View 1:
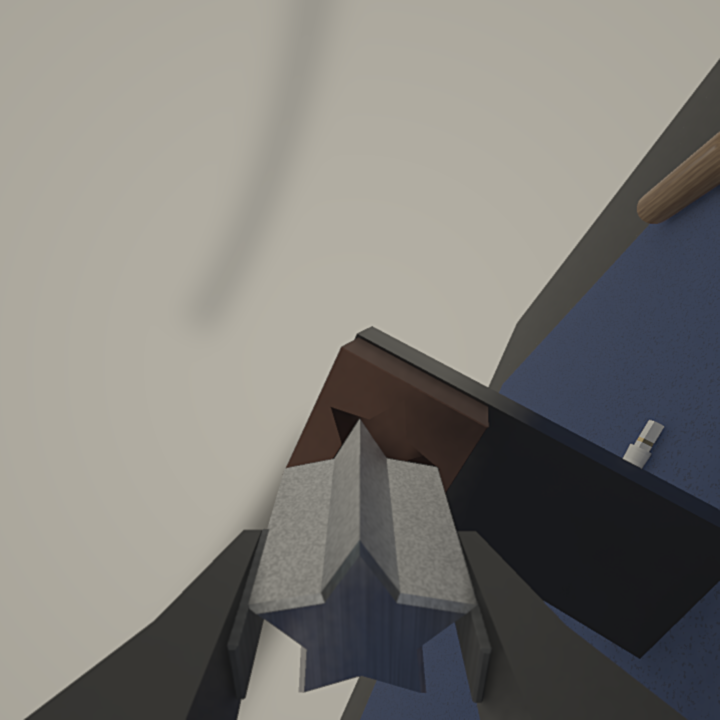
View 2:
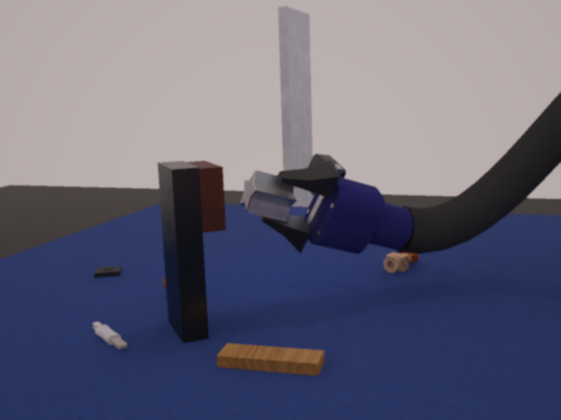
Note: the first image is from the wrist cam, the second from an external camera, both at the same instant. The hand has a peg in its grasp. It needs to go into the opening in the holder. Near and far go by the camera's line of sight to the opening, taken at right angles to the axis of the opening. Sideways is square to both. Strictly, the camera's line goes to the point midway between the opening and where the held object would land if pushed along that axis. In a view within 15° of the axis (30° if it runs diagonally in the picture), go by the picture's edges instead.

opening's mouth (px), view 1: [375, 453]
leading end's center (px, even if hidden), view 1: [360, 485]
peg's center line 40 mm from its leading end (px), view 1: [361, 612]
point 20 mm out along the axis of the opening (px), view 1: [360, 478]
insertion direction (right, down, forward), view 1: [0.30, -0.21, 0.93]
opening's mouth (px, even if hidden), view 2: [215, 194]
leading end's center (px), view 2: [247, 191]
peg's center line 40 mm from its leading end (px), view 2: [283, 200]
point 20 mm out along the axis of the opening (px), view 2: [235, 192]
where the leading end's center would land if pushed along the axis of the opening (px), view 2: [213, 194]
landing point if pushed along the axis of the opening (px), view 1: [387, 439]
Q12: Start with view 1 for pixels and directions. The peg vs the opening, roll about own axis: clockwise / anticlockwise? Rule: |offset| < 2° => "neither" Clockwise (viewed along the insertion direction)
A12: anticlockwise
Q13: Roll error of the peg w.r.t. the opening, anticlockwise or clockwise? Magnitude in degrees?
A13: anticlockwise, 25°
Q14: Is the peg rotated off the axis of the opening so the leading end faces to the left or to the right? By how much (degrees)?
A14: left, 18°
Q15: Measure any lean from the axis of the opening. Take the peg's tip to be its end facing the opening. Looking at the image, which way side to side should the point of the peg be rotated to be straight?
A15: Right
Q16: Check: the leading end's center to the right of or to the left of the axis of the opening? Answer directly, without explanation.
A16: right
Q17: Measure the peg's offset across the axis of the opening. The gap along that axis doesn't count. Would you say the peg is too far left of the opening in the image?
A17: No
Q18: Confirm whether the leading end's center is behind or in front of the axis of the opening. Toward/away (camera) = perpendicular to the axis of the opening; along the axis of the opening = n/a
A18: in front
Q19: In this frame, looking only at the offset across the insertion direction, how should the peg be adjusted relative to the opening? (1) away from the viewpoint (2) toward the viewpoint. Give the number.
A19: 1
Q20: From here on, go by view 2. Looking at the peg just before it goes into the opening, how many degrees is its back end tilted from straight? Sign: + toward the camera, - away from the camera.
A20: -2°
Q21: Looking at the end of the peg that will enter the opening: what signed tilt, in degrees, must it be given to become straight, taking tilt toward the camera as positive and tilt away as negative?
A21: -2°
